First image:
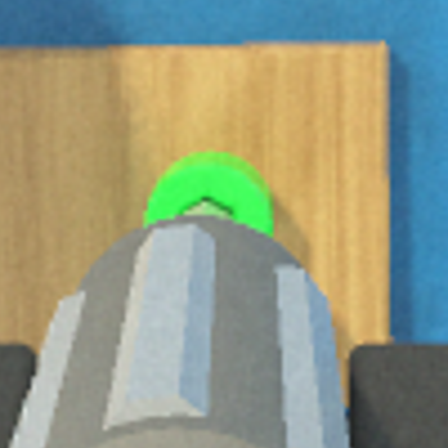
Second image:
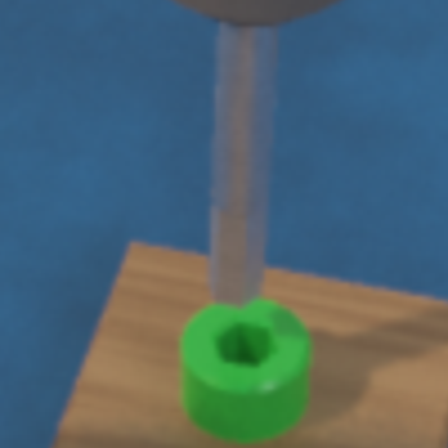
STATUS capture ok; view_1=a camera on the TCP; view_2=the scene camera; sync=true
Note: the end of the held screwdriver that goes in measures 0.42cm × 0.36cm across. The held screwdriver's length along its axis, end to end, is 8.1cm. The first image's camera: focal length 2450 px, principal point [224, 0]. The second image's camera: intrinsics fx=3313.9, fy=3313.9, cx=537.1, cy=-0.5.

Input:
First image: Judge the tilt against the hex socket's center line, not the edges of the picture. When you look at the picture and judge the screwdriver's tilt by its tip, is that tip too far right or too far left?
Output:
The tip is too far left.
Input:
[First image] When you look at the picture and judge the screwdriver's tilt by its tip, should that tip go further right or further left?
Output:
The tip should go further right.
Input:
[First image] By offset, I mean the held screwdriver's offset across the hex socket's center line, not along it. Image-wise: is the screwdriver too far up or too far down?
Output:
Too far up
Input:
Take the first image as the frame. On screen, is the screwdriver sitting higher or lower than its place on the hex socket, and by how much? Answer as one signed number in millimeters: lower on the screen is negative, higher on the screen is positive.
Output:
+1 mm
